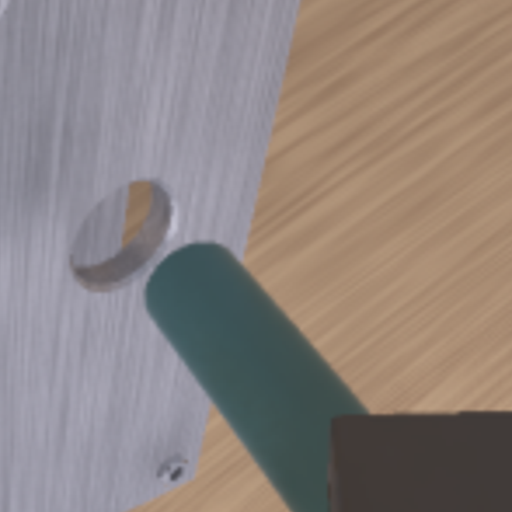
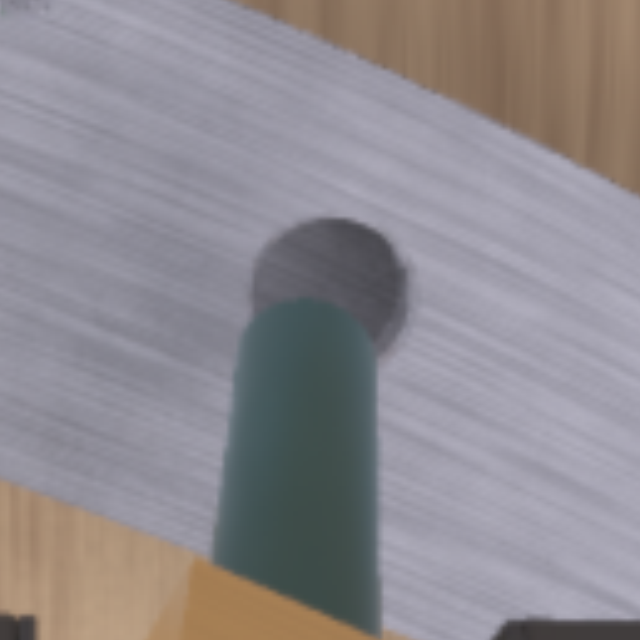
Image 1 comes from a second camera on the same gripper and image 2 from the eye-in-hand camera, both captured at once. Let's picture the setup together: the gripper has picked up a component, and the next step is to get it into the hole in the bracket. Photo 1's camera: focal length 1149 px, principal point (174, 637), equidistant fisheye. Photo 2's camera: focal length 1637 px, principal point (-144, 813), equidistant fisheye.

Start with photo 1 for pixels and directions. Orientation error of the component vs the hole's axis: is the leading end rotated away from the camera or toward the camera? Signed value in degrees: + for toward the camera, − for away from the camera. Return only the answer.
-14

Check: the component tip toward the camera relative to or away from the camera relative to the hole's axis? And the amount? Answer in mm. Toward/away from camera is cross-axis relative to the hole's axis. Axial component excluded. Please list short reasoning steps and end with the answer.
Photo 1: leading end at (192, 286), hole at (126, 236)
Photo 2: leading end at (306, 361), hole at (333, 298)
Let g be the gap along the axis, d the offset away from photo 1's camera, and s the offset downward in photo 1
s ≈ -0.6 mm
In photo 1 it looks 8.3 mm out along the axis: 0.78 g + 0.63 d = 8.3
In photo 2 it looks -4.6 mm across the axis (right is positive): 0.94 d - 0.33 s = -4.6
Solving: g = 14.8 mm, d = -5.1 mm
Answer: toward, 5.1 mm

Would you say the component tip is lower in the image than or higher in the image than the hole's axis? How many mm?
higher, 0.6 mm
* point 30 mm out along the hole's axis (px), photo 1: (305, 396)
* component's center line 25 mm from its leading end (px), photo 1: (312, 438)
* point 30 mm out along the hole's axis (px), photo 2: (419, 411)
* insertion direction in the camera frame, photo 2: [0.07, -0.53, 0.84]
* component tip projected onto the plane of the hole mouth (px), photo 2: (274, 311)
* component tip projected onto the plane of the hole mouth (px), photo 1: (107, 213)

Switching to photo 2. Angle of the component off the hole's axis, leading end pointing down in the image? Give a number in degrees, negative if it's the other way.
-12

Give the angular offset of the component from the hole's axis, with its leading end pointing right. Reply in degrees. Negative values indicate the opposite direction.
10

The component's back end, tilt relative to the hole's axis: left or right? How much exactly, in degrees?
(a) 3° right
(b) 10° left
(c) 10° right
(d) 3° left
b
